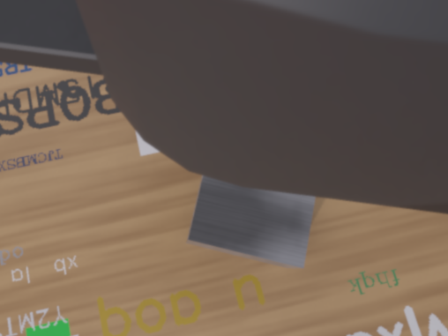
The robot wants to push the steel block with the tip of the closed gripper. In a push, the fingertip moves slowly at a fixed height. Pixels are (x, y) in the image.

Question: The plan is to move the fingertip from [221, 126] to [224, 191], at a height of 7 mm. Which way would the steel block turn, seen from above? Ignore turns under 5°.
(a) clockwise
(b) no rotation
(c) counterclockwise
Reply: c
